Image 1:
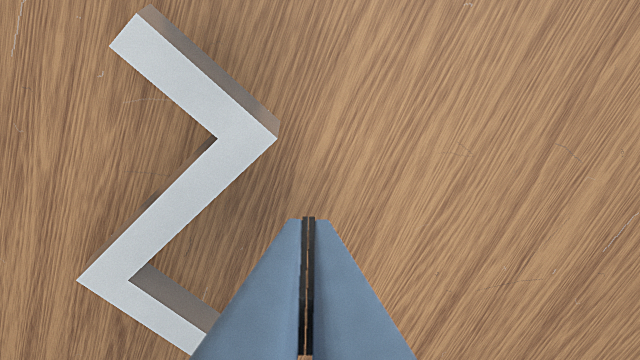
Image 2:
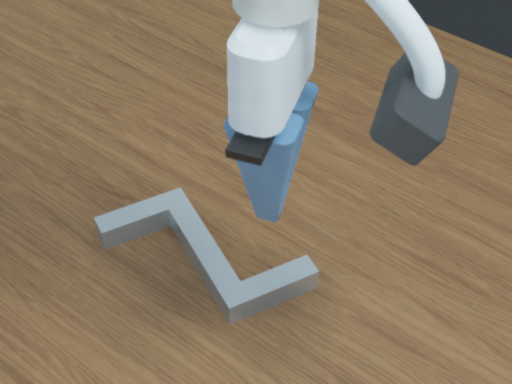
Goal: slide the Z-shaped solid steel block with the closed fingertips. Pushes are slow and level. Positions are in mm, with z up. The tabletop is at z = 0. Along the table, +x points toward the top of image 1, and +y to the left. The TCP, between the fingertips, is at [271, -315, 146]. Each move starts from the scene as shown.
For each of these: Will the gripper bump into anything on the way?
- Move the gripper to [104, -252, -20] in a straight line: Yes.
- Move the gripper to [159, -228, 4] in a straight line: Yes.
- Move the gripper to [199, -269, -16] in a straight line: Yes.
